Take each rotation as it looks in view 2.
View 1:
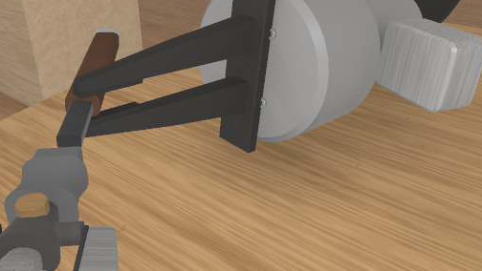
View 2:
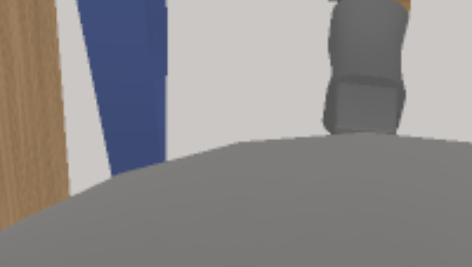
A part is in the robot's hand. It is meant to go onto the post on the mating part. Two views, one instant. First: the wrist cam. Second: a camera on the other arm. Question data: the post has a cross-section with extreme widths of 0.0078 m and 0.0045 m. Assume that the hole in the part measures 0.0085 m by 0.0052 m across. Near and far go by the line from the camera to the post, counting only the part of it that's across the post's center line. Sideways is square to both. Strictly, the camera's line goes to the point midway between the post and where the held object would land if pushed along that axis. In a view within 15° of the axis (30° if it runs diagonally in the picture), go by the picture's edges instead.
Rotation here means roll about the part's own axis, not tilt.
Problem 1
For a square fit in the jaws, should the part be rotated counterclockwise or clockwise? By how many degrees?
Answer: counterclockwise, 5 degrees
